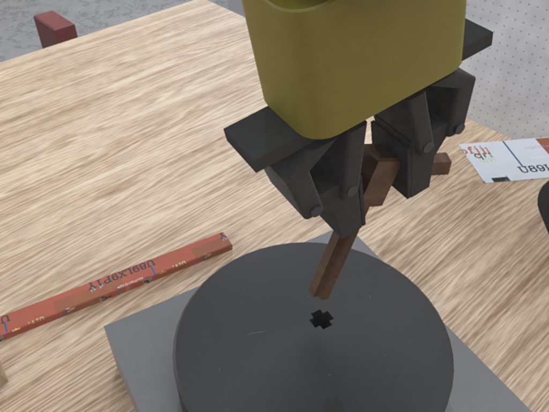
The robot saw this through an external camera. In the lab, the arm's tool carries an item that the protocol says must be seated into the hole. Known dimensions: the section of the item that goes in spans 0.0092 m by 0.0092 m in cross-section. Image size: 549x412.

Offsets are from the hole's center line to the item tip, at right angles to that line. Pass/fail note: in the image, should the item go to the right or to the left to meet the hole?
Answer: To the right
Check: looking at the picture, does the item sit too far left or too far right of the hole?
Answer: Too far left
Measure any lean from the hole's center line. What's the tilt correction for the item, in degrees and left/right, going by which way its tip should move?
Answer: 16° right
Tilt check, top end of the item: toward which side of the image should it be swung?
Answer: Left
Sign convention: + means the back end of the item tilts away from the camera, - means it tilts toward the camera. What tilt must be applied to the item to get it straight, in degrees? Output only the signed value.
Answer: -14
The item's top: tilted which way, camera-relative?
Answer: Away from the camera.
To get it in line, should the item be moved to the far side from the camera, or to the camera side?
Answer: To the far side from the camera, 1.9 mm.
